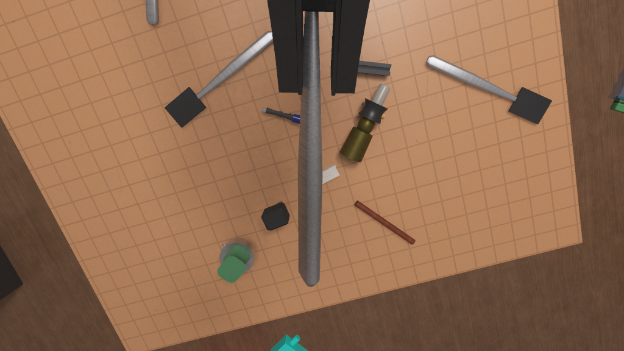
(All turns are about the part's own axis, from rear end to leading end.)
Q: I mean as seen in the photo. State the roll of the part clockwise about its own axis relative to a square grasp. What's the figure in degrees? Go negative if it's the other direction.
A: -28
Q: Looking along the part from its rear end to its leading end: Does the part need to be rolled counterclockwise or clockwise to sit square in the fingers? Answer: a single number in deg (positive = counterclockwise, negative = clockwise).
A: -28
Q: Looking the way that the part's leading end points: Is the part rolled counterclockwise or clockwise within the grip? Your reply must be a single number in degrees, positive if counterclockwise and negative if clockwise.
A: 28
